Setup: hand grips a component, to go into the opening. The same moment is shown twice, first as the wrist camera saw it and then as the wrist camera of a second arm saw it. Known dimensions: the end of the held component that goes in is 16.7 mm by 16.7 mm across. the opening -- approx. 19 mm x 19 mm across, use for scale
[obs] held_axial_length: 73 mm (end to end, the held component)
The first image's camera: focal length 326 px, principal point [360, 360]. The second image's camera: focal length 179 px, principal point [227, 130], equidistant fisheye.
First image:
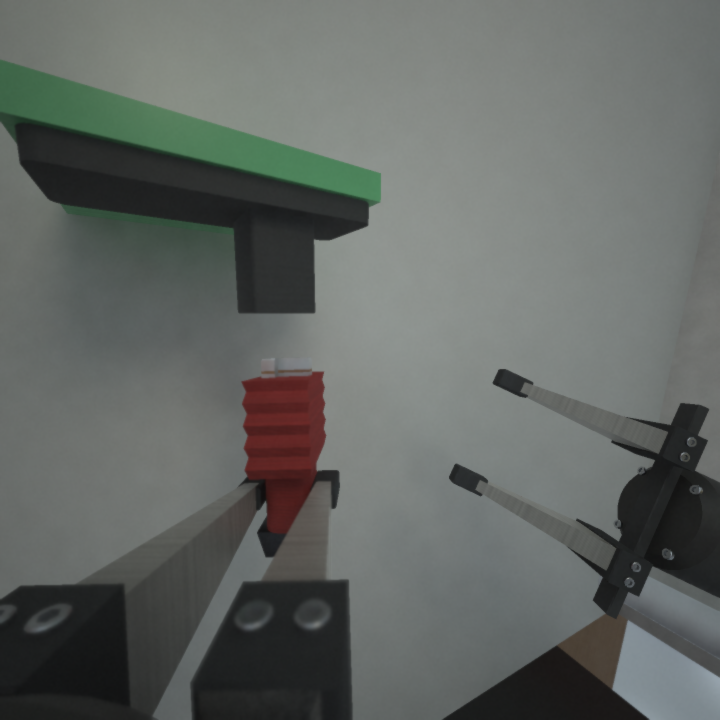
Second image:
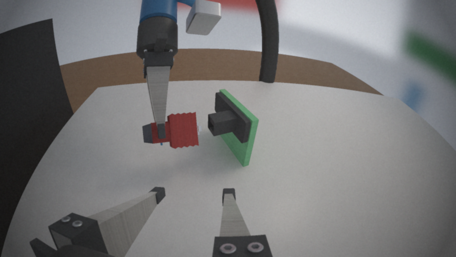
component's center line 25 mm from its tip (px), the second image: [181, 130]
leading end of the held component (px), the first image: [288, 357]
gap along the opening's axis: 17.2 mm
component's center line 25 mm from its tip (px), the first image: [291, 421]
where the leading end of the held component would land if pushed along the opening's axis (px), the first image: [287, 313]
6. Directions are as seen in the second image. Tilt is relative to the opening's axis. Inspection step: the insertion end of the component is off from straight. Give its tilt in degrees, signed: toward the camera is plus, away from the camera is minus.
-2°
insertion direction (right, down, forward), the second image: [0.89, -0.21, 0.40]
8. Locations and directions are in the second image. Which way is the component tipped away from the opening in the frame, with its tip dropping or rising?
dropping
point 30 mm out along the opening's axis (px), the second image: [189, 129]
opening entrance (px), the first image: [275, 313]
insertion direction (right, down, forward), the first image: [0.00, -0.99, -0.14]
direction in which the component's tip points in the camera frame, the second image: [0.89, -0.10, 0.44]
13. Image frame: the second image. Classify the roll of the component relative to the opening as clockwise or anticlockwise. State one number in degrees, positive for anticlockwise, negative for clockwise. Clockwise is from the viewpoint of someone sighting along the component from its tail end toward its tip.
34
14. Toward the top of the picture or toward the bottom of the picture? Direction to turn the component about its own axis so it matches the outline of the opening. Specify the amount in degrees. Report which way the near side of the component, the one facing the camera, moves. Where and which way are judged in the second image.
34° down
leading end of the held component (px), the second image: [199, 128]
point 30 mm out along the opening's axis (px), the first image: [278, 390]
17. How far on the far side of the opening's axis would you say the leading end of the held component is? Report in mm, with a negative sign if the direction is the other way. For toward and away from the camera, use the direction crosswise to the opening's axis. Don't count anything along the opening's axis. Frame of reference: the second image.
-4.2
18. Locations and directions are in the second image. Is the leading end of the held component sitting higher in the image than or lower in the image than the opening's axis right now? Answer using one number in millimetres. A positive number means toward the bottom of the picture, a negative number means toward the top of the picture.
1.0
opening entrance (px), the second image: [210, 125]
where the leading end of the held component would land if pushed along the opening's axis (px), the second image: [212, 125]
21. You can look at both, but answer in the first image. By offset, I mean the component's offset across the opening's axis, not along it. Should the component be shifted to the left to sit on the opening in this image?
Yes
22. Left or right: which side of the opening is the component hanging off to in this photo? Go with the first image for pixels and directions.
right
